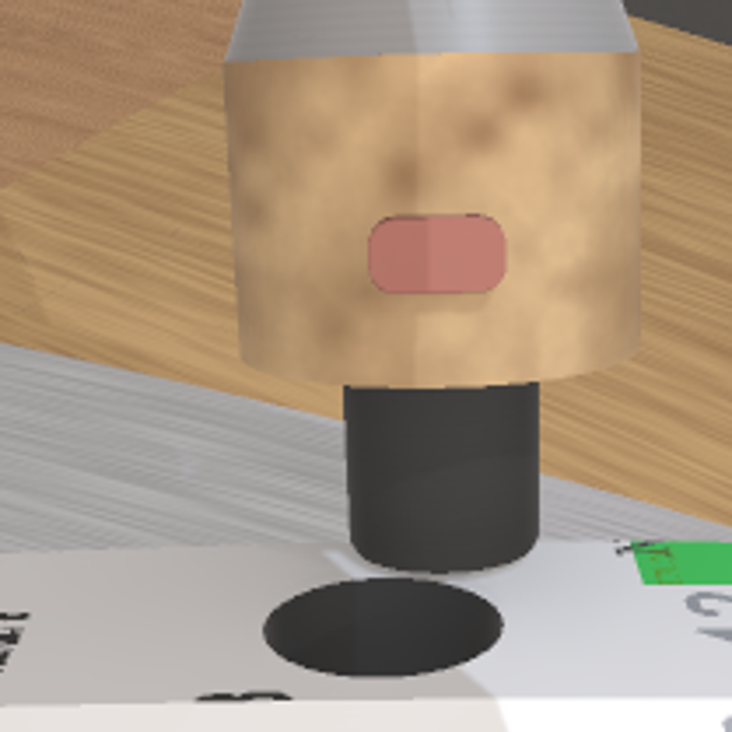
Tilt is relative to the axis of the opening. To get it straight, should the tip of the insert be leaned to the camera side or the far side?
Lean it 2.6° to the far side.
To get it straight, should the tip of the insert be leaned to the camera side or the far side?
Lean it 2.6° to the far side.
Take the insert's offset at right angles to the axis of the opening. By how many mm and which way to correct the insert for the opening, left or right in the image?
3 mm left
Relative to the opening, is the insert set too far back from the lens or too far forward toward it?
Too far back from the lens, 10 mm.
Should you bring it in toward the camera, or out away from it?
In toward the camera
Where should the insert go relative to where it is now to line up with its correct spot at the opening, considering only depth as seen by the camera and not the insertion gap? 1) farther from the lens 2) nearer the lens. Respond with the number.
2
